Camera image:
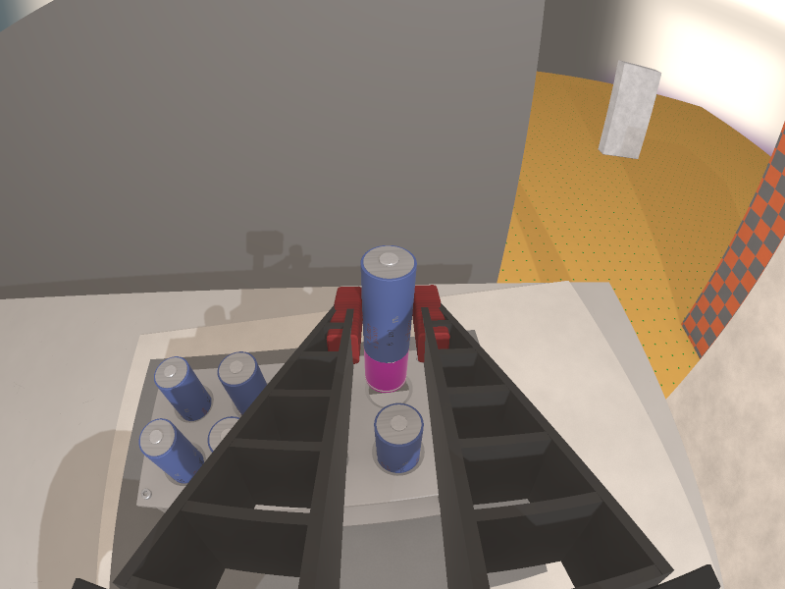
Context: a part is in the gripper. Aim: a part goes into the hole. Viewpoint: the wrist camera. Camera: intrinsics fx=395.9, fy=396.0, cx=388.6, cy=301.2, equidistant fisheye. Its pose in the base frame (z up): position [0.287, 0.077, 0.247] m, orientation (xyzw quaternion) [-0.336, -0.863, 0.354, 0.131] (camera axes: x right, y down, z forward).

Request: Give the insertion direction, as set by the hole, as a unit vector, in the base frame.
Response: [0.00, 0.00, -1.00]
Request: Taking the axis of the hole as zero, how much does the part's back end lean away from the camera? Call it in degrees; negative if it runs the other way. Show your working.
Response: Lower end at (385, 375)
50 mm back along its center line: (387, 294)
If it were straight, that would be at (383, 295)
The difference has a component of 1.2 px farther from the camera
At about 2.02 px/mm, that's 1.2 / 2.02 = 0.6 mm
Its back end leans asin(0.6 / 50) = 1° that way, so its lower end points closer to the camera
Answer: 1
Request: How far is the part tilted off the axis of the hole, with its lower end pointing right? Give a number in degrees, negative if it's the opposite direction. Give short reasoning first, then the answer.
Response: Lower end at (385, 375)
50 mm back along its center line: (387, 294)
If it were straight, that would be at (383, 295)
The difference has a component of 4.7 px right
At about 2.87 px/mm, that's 4.7 / 2.87 = 1.6 mm
Its back end leans asin(1.6 / 50) = 2° that way, so its lower end points left
Answer: -2
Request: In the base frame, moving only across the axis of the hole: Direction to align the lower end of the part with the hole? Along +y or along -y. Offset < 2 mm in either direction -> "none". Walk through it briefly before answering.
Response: Move right ≈ 1.3 mm, along [-0.76, 0.65, 0.00]
Move farther from the camera ≈ 0.3 mm, along [-0.65, -0.76, 0.00]
y: 1.3 × 0.65 + 0.3 × -0.76 = 0.6 mm
Answer: none
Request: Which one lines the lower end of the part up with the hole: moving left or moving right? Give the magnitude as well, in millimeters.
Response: 1.3 mm right
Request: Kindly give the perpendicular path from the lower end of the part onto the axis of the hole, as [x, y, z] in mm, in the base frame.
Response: [-1.2, 0.6, 0.0]
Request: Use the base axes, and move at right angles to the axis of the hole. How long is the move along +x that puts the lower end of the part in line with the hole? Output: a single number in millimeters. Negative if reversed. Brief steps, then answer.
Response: Move right ≈ 1.3 mm, along [-0.76, 0.65, 0.00]
Move farther from the camera ≈ 0.3 mm, along [-0.65, -0.76, 0.00]
x: 1.3 × -0.76 + 0.3 × -0.65 = -1.2 mm
Answer: -1.2
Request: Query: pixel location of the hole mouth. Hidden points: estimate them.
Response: (388, 388)
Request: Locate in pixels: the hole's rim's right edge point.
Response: (409, 387)
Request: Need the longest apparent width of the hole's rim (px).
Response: 41
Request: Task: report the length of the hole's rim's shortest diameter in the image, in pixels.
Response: 34
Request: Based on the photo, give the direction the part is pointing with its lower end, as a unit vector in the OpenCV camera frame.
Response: [-0.02, 0.71, 0.71]
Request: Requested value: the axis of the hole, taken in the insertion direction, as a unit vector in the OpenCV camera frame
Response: [0.01, 0.70, 0.72]
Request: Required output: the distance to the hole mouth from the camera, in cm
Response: 18.6 cm
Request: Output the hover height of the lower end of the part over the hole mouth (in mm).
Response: 11.1
